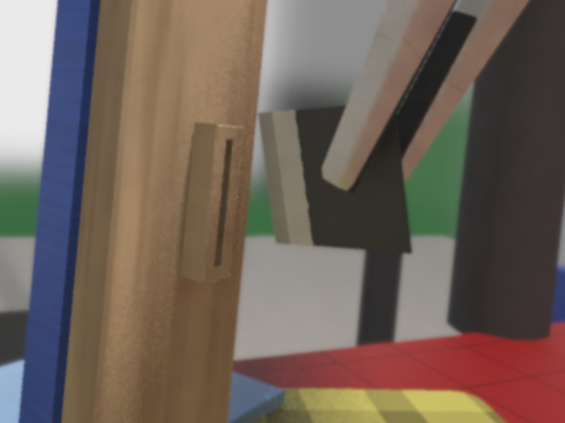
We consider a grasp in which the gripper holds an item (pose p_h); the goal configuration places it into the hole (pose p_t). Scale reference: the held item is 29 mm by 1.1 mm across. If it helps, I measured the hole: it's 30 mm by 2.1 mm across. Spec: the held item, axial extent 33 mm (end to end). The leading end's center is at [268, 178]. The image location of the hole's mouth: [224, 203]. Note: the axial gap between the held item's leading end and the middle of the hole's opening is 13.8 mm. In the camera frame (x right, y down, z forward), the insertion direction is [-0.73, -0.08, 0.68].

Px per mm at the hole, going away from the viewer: 3.2

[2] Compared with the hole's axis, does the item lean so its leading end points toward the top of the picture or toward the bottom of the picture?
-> Down

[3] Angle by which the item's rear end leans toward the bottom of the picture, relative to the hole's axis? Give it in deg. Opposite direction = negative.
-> -8

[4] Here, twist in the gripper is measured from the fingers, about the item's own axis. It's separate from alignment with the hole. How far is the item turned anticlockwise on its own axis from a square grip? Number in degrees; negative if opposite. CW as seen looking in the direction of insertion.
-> 26
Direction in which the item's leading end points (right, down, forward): [-0.79, 0.04, 0.61]

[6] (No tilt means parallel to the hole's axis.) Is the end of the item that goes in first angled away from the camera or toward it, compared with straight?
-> toward

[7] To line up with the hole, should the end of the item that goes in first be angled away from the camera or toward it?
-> away
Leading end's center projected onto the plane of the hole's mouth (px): [227, 171]

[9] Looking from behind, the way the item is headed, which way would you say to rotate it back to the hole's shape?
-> Clockwise.
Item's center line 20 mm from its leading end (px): [345, 178]
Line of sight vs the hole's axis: 42 degrees
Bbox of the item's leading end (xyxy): [257, 113, 278, 242]
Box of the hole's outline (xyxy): [215, 139, 233, 267]
